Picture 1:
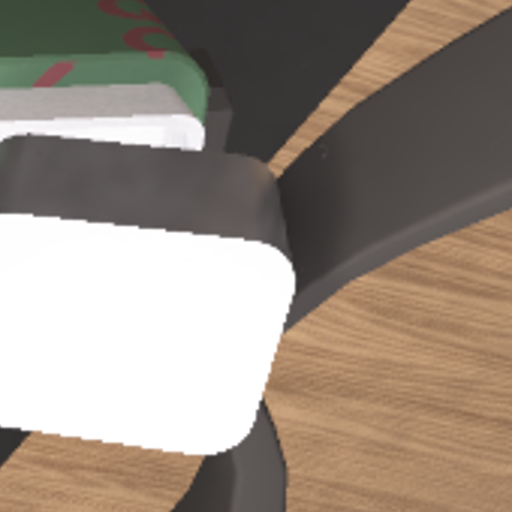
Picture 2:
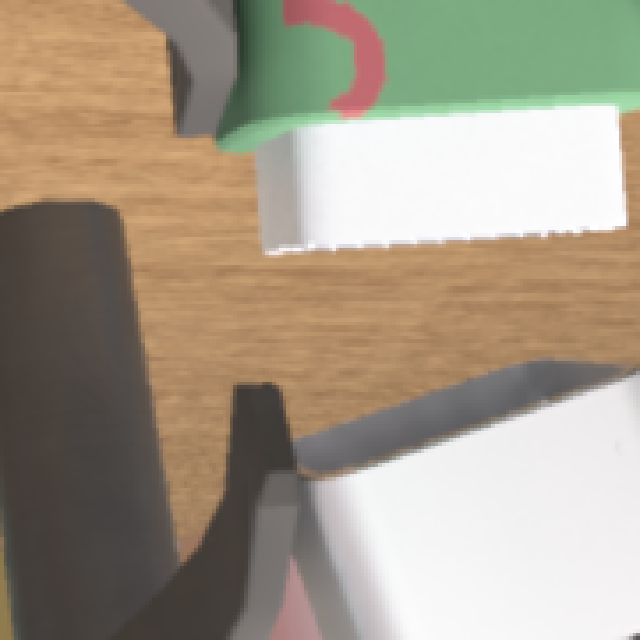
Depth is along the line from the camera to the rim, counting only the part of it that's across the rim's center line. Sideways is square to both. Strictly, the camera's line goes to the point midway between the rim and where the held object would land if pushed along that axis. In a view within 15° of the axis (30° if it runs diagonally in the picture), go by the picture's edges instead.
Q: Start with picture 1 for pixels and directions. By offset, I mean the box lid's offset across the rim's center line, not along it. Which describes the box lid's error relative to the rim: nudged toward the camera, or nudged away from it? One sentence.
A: It's nudged toward the camera.
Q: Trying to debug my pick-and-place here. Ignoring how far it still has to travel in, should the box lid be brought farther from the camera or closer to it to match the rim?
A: Farther
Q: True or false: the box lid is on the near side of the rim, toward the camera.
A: True
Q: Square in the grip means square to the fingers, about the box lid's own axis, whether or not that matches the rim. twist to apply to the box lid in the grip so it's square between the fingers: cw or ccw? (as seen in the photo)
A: ccw
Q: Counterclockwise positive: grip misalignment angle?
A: -5°
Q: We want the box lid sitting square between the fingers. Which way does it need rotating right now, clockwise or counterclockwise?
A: It needs rotating counterclockwise, by 5°.
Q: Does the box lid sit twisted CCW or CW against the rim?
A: It sits twisted 2° CW.
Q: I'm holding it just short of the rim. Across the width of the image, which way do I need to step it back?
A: To the left.
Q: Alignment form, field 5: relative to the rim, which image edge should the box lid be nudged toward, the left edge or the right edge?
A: Left edge
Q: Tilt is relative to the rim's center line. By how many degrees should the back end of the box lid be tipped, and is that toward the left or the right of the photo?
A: 13°, toward the right.
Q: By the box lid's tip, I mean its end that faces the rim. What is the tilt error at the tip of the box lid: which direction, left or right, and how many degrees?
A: Right, 13°
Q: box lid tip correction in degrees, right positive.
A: -13
